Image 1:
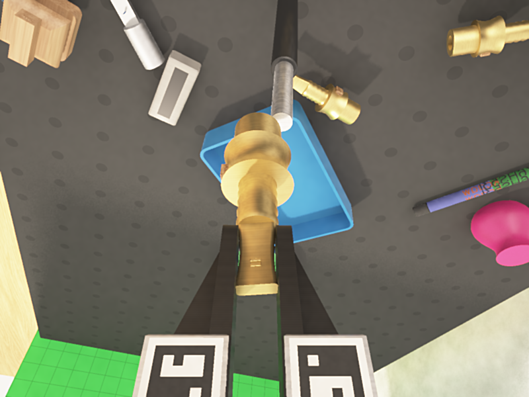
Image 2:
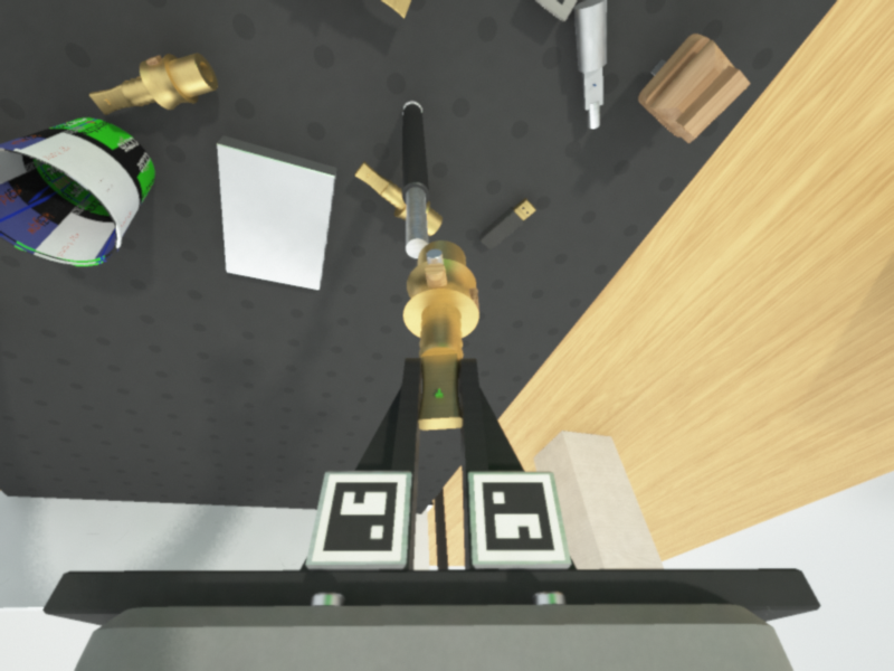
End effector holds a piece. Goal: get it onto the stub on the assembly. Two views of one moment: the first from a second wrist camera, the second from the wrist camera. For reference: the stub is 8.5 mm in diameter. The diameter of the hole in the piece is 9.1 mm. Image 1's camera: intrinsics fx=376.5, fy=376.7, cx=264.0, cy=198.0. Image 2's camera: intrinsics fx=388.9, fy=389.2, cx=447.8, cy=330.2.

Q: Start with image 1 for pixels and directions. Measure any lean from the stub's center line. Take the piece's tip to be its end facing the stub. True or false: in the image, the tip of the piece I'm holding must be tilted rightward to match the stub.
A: True
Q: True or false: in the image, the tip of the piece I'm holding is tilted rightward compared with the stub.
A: False
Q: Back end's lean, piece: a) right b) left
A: a
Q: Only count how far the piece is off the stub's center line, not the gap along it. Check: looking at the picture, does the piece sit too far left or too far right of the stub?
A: Too far left
